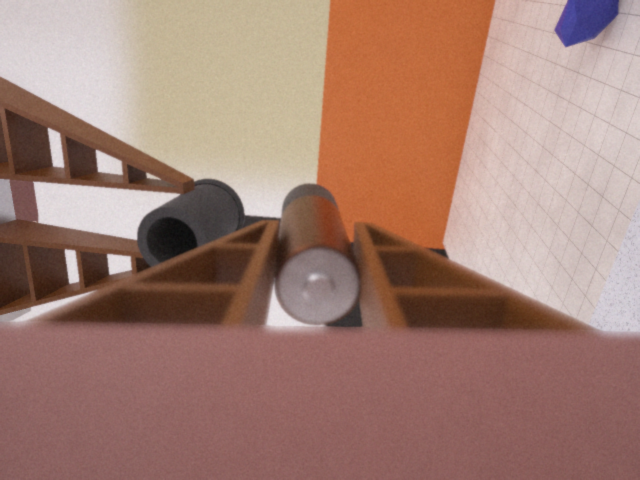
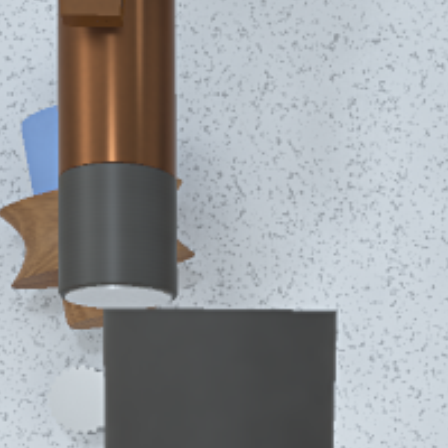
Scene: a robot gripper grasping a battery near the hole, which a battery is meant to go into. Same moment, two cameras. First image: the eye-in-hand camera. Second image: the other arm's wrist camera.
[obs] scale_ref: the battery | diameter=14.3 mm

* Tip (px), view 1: (309, 210)
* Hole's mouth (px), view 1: (171, 242)
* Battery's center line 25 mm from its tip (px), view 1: (313, 239)
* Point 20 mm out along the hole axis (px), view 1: (136, 269)
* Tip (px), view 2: (118, 298)
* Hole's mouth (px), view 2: (220, 309)
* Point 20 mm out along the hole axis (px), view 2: (222, 67)
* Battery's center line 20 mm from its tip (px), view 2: (117, 133)
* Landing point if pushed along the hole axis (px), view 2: (118, 309)
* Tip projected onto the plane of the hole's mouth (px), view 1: (310, 209)
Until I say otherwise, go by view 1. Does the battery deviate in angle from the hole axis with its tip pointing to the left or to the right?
Left
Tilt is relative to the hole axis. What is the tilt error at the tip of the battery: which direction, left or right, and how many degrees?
Left, 11°
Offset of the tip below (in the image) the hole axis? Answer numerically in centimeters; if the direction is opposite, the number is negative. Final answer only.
-1.09
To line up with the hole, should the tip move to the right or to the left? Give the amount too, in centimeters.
Left, 3.88 cm
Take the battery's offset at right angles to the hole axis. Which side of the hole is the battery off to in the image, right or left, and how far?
Right, 38.8 mm
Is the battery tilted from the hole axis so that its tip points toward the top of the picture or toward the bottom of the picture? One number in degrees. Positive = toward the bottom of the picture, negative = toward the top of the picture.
1
